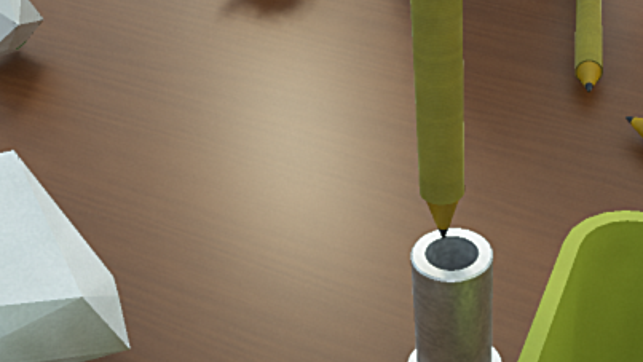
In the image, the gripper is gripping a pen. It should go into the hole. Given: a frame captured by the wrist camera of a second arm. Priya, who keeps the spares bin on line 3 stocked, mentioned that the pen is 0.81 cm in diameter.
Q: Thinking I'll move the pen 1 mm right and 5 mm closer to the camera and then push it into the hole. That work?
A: Yes. It's already straight, so go ahead.
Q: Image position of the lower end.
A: x=443, y=236
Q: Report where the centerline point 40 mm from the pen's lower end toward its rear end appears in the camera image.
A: x=437, y=44
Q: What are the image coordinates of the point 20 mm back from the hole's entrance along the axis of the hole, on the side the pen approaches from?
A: x=449, y=163
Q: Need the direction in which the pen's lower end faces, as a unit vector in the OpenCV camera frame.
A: [0.00, 0.78, 0.63]
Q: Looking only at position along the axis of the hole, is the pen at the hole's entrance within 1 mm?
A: yes
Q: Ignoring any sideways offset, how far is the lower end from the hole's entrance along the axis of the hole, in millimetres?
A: 0 mm
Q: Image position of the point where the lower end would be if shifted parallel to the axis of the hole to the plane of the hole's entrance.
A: x=443, y=237
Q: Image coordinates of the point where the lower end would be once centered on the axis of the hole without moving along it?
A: x=451, y=252
